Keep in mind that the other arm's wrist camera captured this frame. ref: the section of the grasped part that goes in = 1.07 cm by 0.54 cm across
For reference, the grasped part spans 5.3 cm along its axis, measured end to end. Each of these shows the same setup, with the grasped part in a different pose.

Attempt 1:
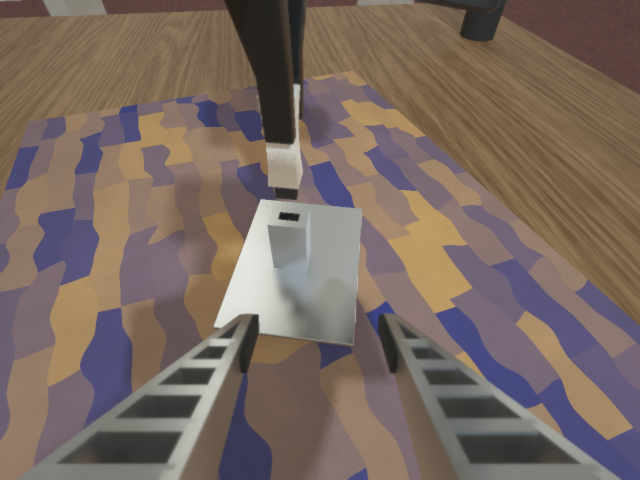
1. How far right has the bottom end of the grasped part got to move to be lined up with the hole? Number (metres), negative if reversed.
0.0000
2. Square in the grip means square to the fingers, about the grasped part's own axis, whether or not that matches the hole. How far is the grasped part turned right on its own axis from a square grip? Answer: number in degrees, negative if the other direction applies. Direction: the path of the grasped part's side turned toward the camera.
0.0
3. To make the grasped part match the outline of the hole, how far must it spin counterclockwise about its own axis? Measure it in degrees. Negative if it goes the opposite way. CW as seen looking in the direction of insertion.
0.0
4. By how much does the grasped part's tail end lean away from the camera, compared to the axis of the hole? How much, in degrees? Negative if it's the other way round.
0.0
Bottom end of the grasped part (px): (287, 195)

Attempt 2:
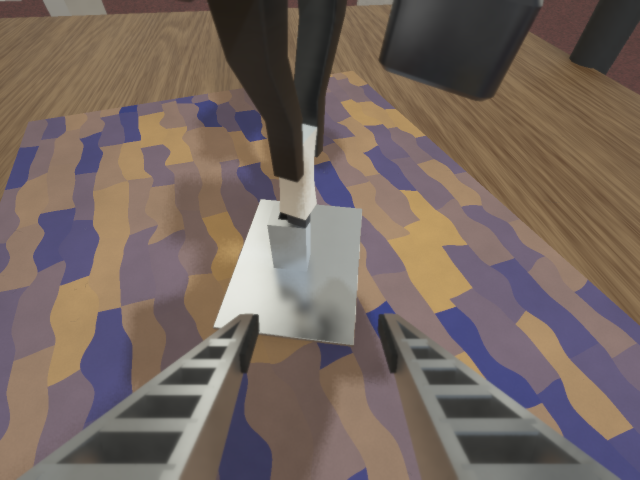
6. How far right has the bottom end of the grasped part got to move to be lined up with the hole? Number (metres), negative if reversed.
-0.0051
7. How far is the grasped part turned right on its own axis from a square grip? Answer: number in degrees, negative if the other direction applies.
0.0
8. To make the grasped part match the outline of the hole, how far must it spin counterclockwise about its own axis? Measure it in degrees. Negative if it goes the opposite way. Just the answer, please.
16.7
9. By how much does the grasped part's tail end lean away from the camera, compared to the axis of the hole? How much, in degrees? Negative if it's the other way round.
0.0
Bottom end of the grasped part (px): (299, 222)

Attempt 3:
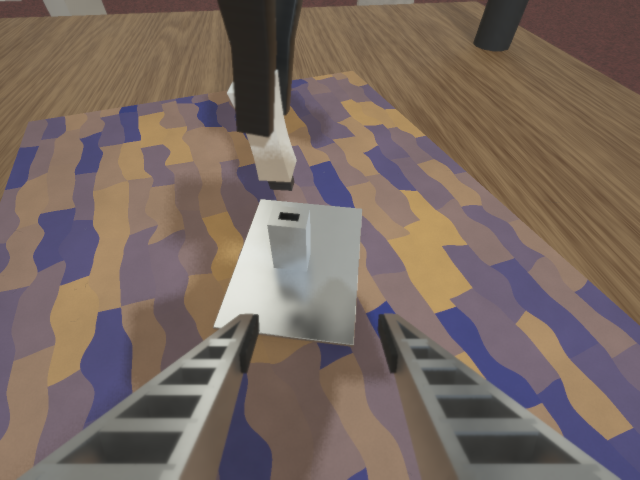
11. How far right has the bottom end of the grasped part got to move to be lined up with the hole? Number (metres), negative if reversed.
0.0019
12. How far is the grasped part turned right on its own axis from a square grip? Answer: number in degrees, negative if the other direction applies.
-1.2
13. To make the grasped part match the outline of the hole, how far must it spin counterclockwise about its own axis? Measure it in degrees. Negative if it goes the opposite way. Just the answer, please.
2.6
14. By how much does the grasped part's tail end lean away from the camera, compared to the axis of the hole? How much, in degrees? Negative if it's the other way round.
-8.1
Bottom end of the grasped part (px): (282, 186)

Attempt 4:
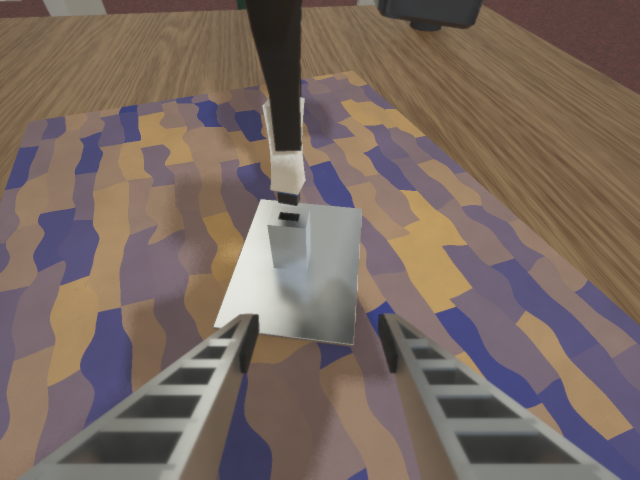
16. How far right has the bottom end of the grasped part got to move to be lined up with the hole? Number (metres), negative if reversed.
-0.0007
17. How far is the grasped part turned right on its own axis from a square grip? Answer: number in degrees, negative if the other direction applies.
-15.6
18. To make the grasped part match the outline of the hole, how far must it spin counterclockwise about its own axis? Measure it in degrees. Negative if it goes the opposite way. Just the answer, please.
7.0
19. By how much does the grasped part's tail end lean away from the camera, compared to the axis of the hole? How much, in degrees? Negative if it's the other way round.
4.5
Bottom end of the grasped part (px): (289, 201)

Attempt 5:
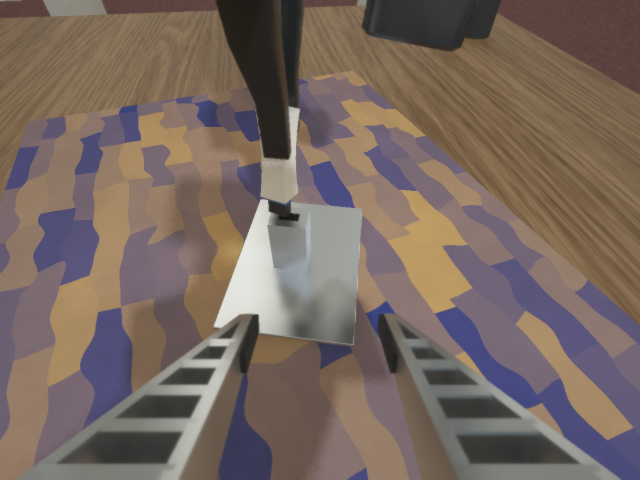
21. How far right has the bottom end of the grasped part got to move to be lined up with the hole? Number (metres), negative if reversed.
0.0046
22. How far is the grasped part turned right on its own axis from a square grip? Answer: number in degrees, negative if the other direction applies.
-18.7
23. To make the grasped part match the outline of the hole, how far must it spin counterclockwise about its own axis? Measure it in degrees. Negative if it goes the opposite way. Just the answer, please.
18.6
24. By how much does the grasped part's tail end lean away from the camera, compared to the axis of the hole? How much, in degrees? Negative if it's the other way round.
11.3
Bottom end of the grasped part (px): (279, 212)

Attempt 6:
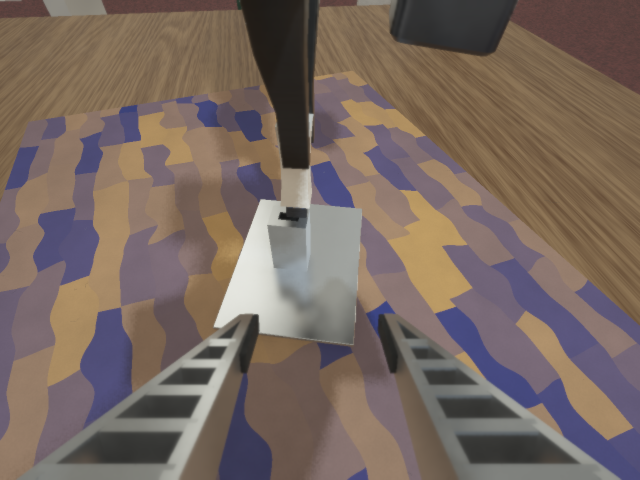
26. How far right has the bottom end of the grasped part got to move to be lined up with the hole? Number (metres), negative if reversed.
-0.0044
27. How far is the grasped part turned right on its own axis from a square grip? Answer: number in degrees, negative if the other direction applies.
0.0
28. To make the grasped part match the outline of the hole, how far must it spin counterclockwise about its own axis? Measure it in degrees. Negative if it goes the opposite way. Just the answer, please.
-2.6
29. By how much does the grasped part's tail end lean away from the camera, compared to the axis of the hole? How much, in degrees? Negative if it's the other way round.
1.1
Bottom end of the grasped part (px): (297, 214)

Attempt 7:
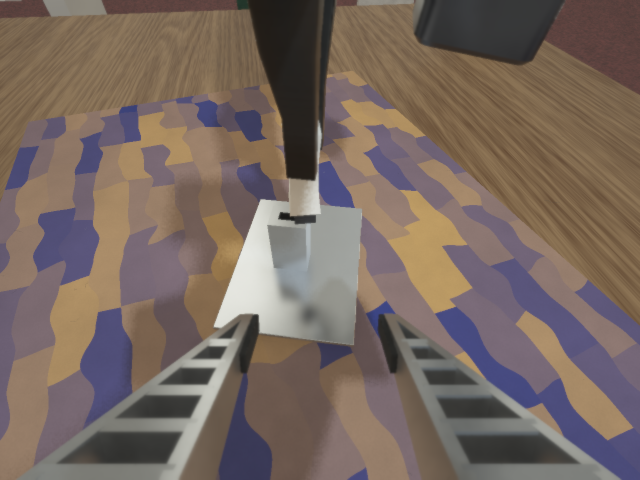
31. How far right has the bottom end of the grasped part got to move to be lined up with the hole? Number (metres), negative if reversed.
-0.0082
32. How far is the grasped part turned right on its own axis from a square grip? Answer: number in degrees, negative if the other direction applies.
13.7
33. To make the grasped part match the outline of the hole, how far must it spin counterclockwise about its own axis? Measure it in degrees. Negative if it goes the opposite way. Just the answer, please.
-13.7
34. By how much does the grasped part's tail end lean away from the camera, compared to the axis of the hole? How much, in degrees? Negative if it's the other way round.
-3.0
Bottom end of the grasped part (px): (305, 219)
